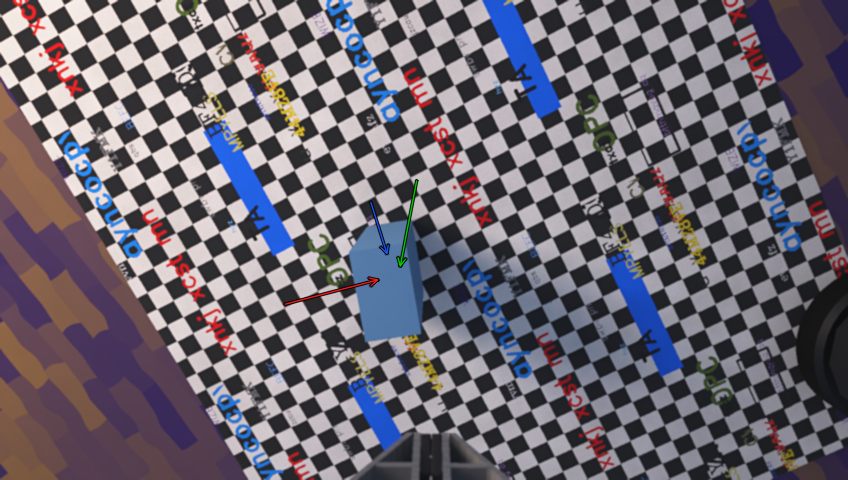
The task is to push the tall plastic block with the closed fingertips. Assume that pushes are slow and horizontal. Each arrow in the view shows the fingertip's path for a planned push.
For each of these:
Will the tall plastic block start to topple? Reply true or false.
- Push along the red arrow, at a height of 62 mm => true
